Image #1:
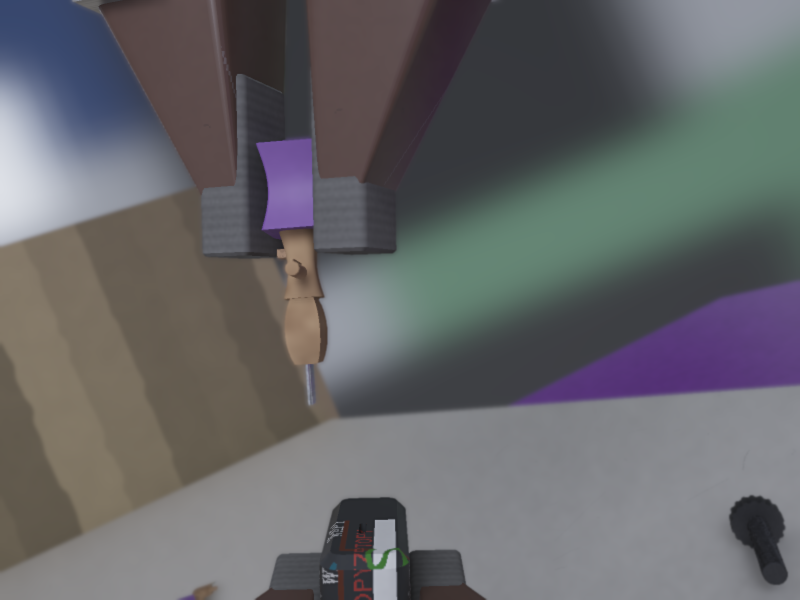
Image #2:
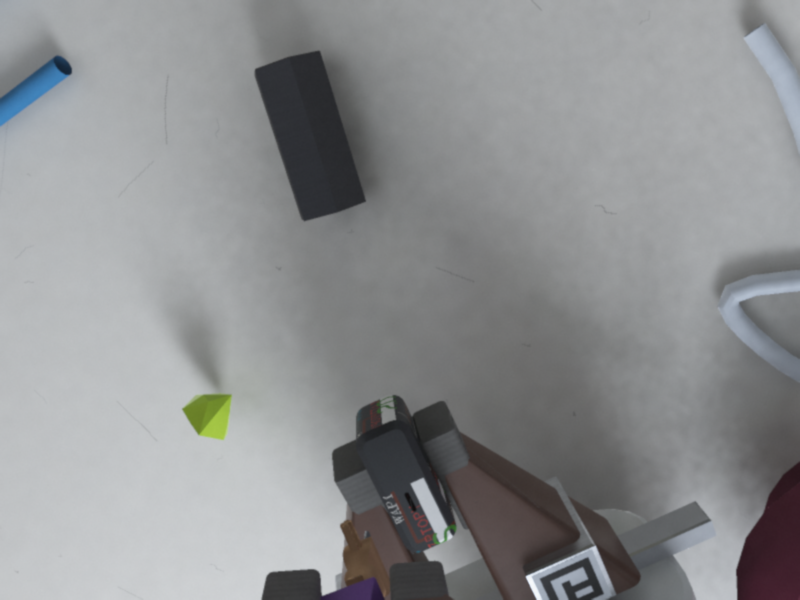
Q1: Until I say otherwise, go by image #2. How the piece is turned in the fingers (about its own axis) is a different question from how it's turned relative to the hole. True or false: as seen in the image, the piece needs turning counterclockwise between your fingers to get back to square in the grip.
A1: False
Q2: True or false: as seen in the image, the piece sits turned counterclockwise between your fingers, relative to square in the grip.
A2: True
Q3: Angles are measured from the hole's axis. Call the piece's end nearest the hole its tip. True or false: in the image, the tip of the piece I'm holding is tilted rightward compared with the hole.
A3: True
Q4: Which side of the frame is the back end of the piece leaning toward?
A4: Left
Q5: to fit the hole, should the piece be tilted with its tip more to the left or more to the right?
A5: left
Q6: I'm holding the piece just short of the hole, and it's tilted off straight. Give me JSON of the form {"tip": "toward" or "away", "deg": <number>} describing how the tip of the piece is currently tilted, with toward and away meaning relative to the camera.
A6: {"tip": "away", "deg": 2}
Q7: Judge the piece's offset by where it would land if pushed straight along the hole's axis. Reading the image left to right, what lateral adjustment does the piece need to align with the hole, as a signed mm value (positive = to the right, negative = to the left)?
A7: +8.4 mm
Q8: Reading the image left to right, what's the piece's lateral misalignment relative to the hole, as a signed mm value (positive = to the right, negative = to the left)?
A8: -8.4 mm
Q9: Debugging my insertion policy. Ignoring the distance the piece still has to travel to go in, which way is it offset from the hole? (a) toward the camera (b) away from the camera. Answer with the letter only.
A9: a
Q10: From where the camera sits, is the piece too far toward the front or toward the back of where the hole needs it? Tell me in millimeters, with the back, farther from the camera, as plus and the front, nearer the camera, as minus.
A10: -1.8 mm
